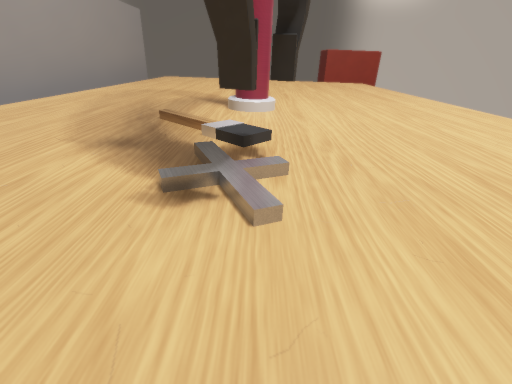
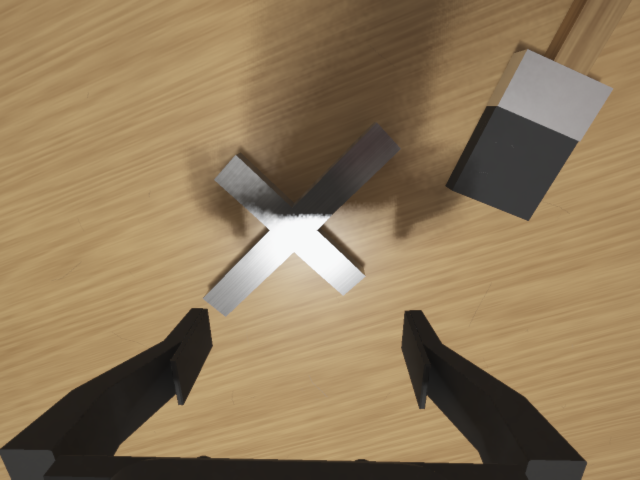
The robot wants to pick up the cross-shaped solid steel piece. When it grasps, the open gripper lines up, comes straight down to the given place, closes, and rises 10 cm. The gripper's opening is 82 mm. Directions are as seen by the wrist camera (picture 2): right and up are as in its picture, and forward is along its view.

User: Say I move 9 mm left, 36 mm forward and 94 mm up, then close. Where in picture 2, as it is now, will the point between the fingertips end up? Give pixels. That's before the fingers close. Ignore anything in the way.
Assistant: (292, 133)

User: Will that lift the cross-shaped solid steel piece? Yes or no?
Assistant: No

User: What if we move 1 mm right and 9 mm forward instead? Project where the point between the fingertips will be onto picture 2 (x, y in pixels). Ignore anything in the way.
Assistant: (309, 323)

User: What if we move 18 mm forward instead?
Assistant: (307, 318)

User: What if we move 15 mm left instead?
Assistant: (270, 328)

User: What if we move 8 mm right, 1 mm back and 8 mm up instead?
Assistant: (324, 311)

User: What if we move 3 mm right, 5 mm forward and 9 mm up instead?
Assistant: (313, 305)

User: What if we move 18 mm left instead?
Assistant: (263, 328)

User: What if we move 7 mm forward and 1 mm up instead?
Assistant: (306, 321)

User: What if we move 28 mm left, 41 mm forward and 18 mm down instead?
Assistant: (258, 342)
